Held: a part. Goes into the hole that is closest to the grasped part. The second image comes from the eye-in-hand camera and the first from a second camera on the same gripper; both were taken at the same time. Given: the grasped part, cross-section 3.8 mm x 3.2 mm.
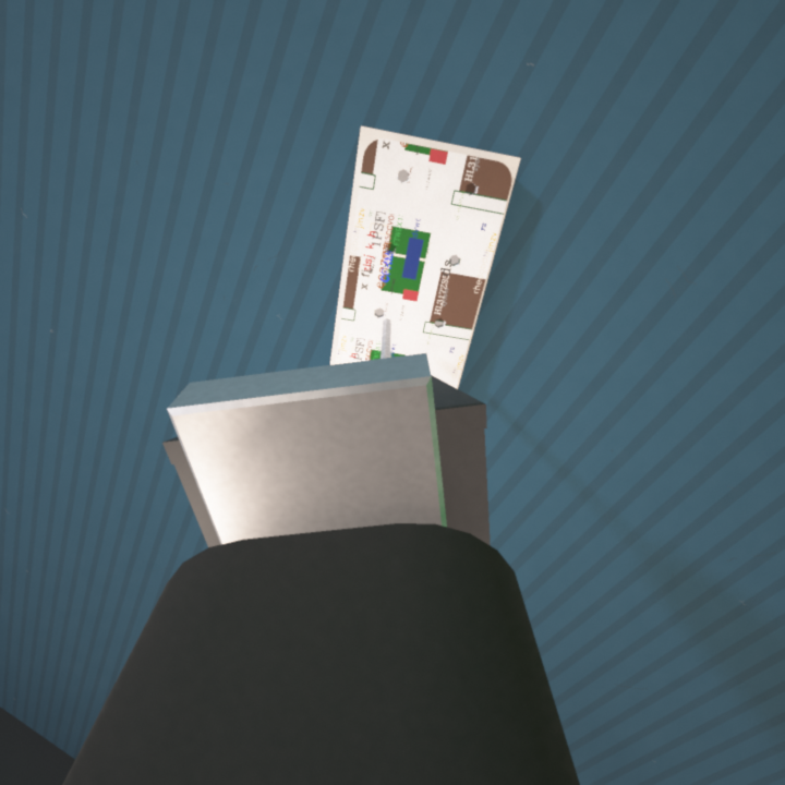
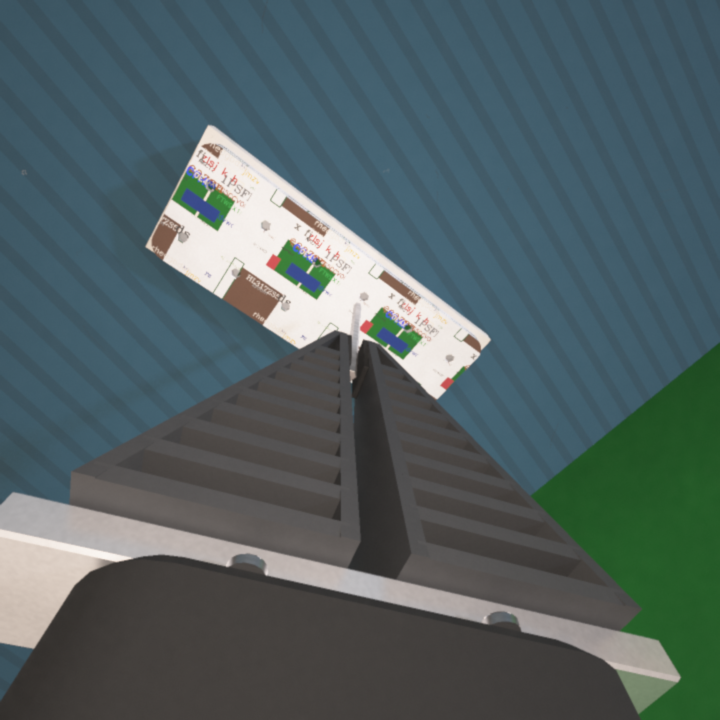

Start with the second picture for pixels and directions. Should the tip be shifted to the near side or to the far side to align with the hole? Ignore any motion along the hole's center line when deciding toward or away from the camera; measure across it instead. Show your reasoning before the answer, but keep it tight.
The second picture: tip at [357, 305], hole at [364, 296]
The first picture: tip at [387, 322], hole at [379, 313]
Let g be the gap along the axis, d the offset away from the second picture's camera, and s the offset to the right in the second picture
s ≈ -3.0 mm
In the second picture it looks 4.0 mm out along the axis: 0.31 g + 0.95 d + 0.02 s = 4.0
In the first picture it looks 3.5 mm out along the axis: 0.3 g - 0.5 d - 0.81 s = 3.5
Solving: g = 6.9 mm, d = 2.0 mm
=> Near side
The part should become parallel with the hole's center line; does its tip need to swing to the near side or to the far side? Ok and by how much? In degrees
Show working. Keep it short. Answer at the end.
If it were straight, the part would be seen about 19° from end-on
It's seen about 18° from end-on
Its back end leans 19 - 18 = 1° to the near side, so its tip points to the far side
=> 1 deg to the near side
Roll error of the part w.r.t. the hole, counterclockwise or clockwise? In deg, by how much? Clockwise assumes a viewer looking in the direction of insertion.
Hard to tell from this view: probably between 0 deg and 30 deg counterclockwise. A closer look or another angle would help.
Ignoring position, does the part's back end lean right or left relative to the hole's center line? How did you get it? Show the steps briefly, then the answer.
Tip at [357, 305]
50 mm back along its center line: [353, 350]
If it were straight, that would be at [357, 353]
The difference has a component of 4.1 px left
At about 2.87 px/mm, that's 4.1 / 2.87 = 1.4 mm
Its back end leans asin(1.4 / 50) = 2° that way, so its tip points right
=> Left
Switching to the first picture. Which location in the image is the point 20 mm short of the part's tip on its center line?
[386, 341]
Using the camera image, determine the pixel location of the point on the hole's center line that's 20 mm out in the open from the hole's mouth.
[378, 329]
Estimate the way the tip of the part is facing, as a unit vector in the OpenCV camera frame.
[0.01, -0.49, 0.87]
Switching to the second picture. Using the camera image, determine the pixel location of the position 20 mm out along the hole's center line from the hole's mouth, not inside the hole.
[364, 311]
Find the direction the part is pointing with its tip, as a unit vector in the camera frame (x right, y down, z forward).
[0.04, -0.42, 0.91]
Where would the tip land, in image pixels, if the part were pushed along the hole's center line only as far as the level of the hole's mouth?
[357, 301]
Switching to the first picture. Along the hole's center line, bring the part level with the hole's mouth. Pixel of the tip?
[387, 317]
